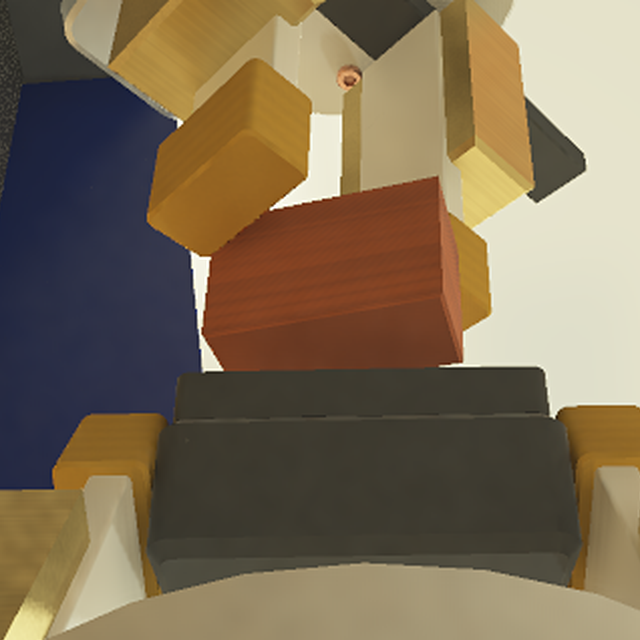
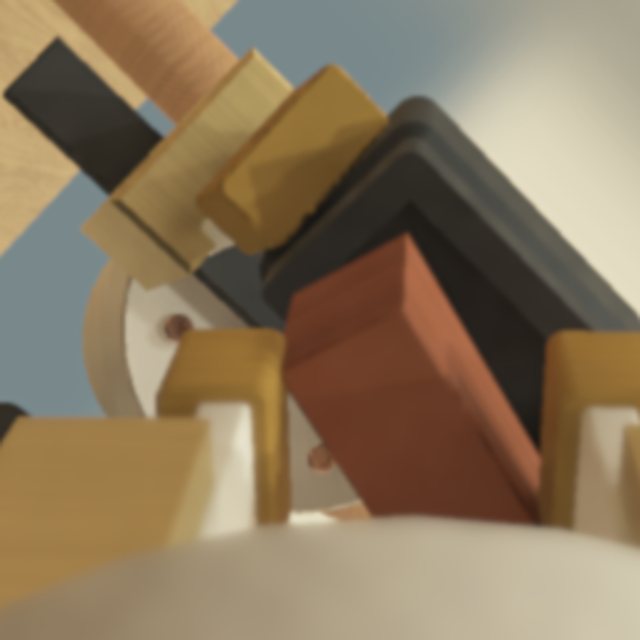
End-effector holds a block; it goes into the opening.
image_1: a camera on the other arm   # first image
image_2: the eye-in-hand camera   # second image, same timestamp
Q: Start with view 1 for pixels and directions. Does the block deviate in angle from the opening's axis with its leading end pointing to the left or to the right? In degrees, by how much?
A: 1 degree left
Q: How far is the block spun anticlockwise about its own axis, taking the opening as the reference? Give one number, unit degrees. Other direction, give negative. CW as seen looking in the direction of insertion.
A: -15
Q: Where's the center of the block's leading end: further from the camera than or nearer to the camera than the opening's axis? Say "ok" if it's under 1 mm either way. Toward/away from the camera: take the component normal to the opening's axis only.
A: nearer
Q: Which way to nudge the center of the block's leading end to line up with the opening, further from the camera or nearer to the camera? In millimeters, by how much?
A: 2.5 mm further
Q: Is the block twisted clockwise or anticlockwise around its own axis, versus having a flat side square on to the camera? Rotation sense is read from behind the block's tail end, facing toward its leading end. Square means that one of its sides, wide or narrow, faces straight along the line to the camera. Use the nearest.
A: clockwise
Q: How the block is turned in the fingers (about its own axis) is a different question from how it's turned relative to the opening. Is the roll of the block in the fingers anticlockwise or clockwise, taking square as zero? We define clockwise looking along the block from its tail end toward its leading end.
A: anticlockwise
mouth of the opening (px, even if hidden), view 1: (361, 430)
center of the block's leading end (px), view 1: (334, 350)
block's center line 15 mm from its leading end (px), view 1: (337, 265)
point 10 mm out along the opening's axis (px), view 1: (360, 366)
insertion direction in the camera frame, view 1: [0.01, 0.86, -0.52]
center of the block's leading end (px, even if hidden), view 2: (421, 379)
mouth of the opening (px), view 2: (459, 347)
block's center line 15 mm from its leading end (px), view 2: (421, 441)
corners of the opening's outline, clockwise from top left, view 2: (308, 295), (410, 200), (607, 399), (503, 481)
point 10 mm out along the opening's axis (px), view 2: (458, 382)
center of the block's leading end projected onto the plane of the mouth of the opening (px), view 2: (424, 342)
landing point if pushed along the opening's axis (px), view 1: (334, 419)
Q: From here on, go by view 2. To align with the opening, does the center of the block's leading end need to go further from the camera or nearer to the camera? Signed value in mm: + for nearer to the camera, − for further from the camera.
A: -0.5
